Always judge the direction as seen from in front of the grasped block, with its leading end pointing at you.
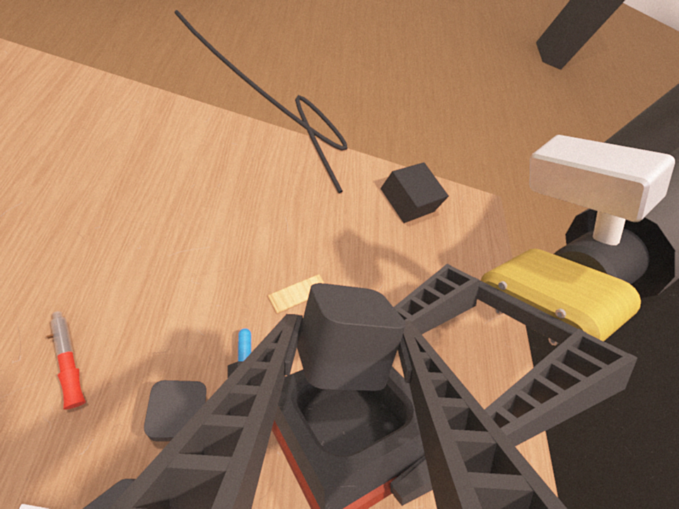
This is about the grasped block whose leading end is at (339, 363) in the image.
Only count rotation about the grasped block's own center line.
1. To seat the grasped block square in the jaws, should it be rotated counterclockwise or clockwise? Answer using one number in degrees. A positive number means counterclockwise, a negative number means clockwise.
17

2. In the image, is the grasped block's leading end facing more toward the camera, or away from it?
away

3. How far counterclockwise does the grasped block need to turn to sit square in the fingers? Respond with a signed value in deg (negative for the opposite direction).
17
